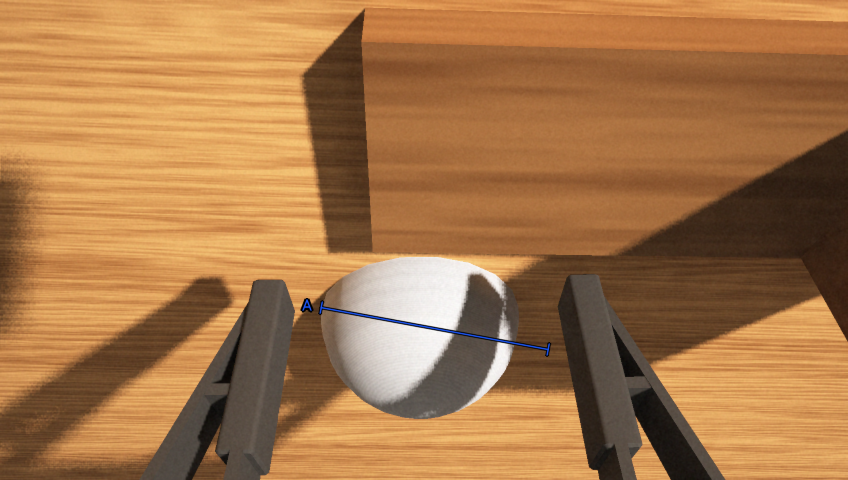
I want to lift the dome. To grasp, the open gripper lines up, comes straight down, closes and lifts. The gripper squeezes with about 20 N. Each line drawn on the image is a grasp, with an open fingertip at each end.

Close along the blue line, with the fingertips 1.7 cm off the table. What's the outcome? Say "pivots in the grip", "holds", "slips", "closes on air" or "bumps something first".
slips
